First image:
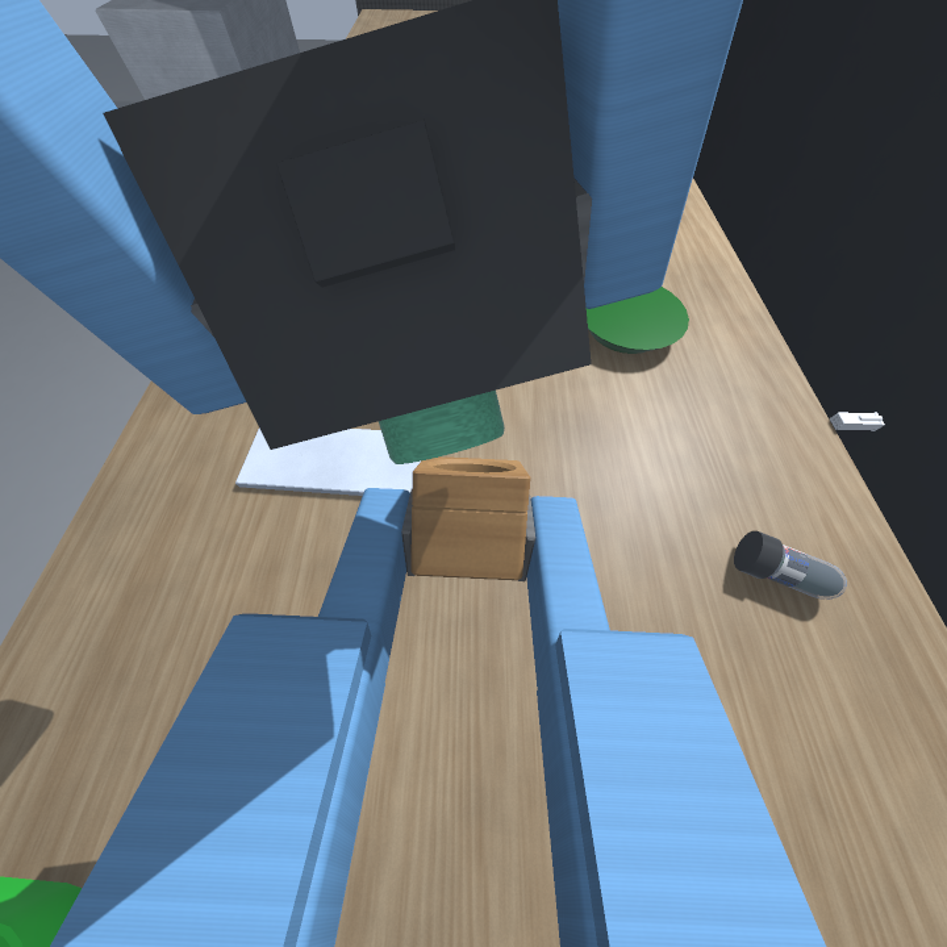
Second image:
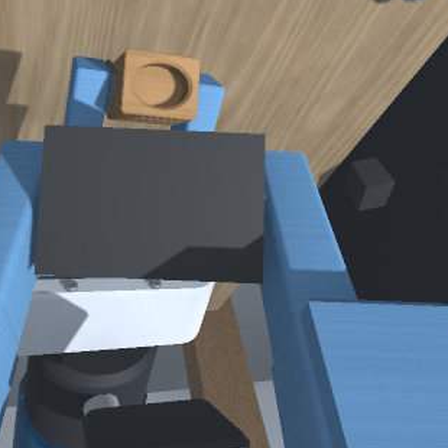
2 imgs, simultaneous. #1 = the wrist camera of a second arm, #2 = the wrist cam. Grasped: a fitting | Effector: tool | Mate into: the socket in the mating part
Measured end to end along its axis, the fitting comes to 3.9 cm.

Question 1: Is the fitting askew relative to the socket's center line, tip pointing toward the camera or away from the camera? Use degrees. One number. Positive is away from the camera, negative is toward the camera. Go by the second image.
17
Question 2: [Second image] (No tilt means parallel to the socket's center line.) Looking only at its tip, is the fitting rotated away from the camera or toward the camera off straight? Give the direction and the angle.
Away from the camera, 17°
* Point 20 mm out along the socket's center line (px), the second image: [186, 72]
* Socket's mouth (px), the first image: [472, 465]
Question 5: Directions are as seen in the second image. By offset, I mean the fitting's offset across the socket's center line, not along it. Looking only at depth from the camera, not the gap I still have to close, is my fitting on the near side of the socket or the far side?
It's on the near side.
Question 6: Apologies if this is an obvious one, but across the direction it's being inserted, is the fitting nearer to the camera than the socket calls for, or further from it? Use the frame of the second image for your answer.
nearer
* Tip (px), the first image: [448, 448]
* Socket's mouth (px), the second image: [162, 84]
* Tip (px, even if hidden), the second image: [152, 187]
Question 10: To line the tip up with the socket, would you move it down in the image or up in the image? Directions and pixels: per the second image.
Up
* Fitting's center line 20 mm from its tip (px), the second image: [152, 193]
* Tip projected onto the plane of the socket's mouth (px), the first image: [446, 502]
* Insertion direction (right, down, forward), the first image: [-0.05, 0.98, 0.21]
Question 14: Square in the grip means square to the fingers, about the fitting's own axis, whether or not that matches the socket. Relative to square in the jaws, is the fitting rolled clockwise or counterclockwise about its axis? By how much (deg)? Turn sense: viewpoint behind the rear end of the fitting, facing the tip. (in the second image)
0 degrees
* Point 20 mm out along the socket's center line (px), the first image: [476, 377]
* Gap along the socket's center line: 8 mm
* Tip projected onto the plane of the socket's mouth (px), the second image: [144, 185]
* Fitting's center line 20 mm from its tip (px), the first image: [409, 307]
